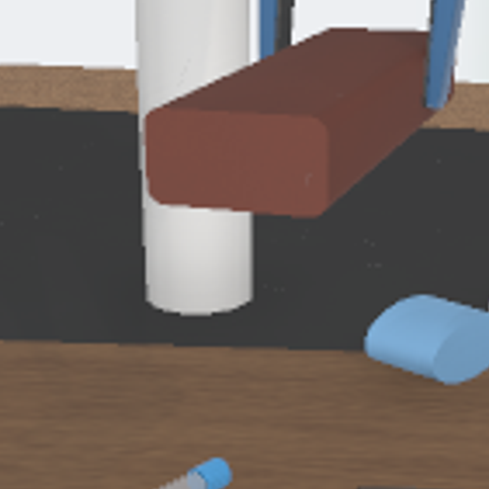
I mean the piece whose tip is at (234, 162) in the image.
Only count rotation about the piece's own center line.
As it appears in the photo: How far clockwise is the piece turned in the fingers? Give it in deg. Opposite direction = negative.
0
